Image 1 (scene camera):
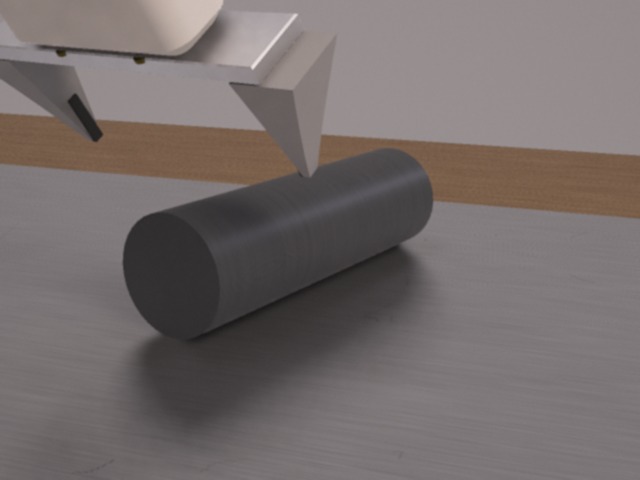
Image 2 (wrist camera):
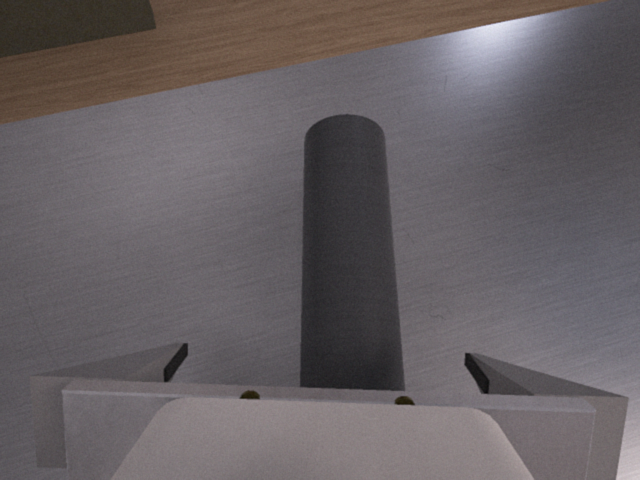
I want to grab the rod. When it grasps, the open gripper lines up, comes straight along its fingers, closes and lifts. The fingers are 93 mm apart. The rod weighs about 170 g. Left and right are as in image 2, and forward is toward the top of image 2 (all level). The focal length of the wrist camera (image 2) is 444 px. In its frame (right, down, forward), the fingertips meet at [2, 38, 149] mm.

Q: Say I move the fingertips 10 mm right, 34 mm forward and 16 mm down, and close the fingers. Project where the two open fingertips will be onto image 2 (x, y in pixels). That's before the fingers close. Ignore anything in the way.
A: [235, 272] and [466, 280]

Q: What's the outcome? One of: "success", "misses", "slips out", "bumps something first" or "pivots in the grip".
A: slips out
